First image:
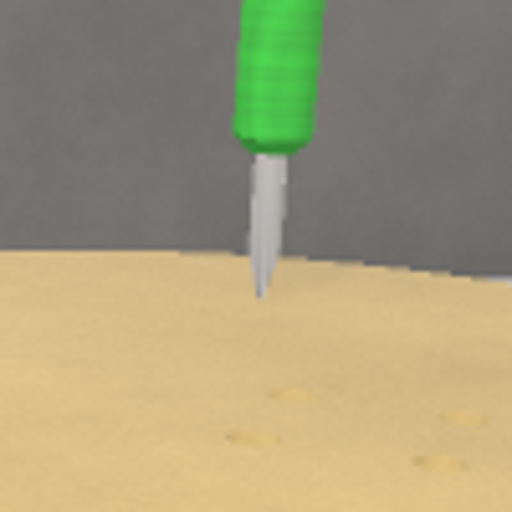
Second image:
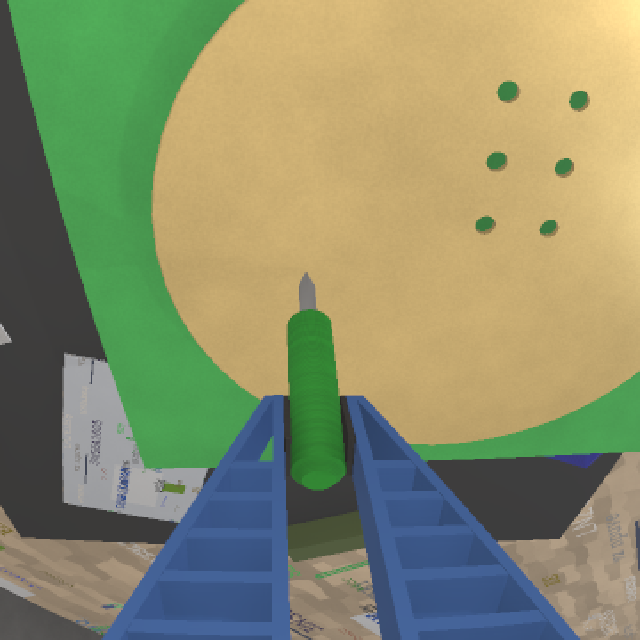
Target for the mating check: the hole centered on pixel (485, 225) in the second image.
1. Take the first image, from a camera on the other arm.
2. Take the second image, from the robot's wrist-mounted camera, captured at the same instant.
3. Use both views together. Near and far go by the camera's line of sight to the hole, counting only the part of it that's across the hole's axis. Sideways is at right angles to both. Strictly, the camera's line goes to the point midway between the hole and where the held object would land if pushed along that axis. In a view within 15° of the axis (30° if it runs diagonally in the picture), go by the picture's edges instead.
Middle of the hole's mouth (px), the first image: x=294, y=396
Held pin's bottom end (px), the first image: x=260, y=299
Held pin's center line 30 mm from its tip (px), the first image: x=278, y=62
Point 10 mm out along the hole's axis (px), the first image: x=302, y=301
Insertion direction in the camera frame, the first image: [-0.05, 0.95, 0.32]
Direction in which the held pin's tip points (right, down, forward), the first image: [-0.05, 0.95, 0.32]
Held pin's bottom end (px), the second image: x=305, y=273
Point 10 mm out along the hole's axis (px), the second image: x=496, y=247
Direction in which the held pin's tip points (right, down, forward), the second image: [0.00, -0.77, 0.64]
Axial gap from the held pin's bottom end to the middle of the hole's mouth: 0.6 mm
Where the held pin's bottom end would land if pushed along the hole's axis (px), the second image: x=305, y=271
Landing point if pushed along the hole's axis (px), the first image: x=260, y=304
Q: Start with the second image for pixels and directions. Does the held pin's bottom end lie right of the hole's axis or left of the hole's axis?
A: Left
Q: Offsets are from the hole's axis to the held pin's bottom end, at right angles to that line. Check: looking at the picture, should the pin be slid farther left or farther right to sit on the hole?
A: Farther right
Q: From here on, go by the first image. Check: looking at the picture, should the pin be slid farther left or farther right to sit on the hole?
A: Farther right
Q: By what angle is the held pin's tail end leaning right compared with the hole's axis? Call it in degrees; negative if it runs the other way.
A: 0
